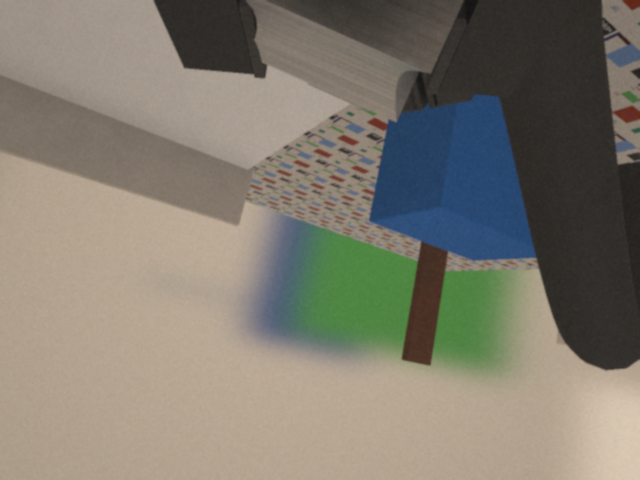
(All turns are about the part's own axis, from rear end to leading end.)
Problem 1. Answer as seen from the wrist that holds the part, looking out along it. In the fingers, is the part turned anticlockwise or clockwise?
clockwise
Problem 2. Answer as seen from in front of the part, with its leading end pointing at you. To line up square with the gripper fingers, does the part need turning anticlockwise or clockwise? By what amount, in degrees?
clockwise, 18 degrees
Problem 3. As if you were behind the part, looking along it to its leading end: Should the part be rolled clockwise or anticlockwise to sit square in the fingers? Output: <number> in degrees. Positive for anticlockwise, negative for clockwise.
18
